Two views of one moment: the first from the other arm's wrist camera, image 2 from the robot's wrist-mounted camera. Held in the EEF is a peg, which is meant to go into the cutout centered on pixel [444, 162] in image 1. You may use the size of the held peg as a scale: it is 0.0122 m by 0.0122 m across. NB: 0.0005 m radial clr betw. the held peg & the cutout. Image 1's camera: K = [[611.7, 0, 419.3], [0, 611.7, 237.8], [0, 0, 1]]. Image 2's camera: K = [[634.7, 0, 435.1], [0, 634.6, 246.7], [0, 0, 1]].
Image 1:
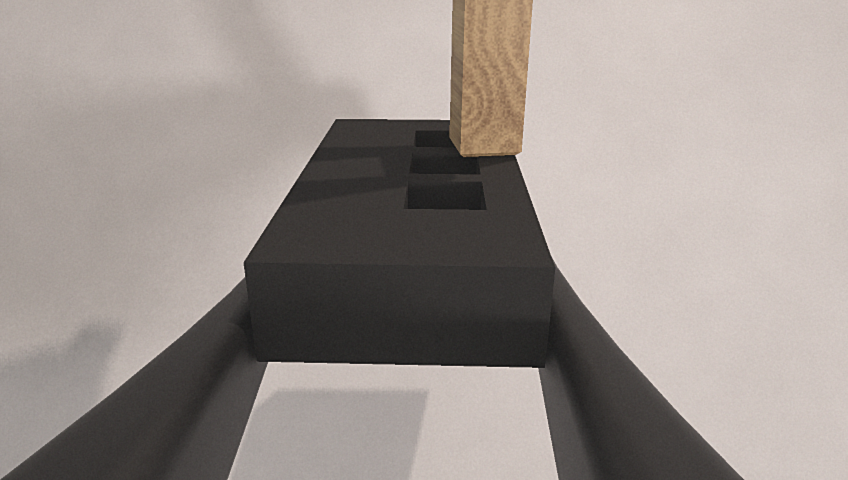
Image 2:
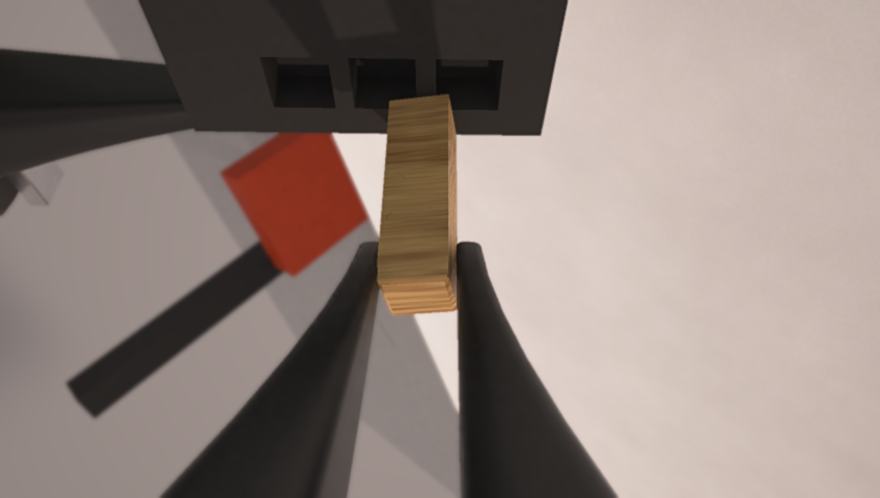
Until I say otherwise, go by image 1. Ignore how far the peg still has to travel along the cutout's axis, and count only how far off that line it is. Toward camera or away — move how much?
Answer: 8.4 mm toward the camera.
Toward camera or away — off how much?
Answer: 8.4 mm away from the camera.
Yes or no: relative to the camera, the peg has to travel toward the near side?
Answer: Yes
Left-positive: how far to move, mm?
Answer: 7.7 mm
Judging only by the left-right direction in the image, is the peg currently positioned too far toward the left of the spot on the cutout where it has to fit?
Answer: No
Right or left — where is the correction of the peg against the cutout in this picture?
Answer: Left
